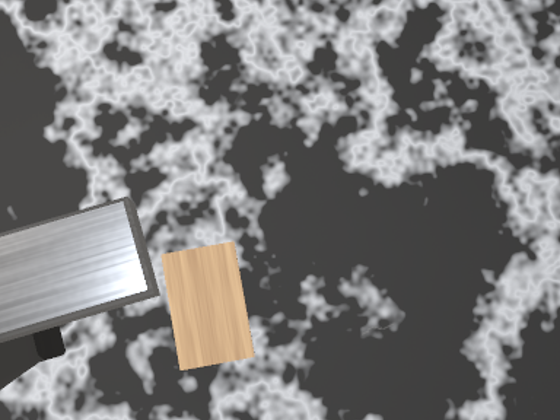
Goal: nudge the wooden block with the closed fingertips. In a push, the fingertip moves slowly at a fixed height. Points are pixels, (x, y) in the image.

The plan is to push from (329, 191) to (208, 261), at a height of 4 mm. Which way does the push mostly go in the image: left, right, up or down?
left

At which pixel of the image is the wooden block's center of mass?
(209, 305)

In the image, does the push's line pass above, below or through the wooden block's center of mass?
Above it

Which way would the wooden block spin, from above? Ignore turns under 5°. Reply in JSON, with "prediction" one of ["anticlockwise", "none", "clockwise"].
{"prediction": "anticlockwise"}
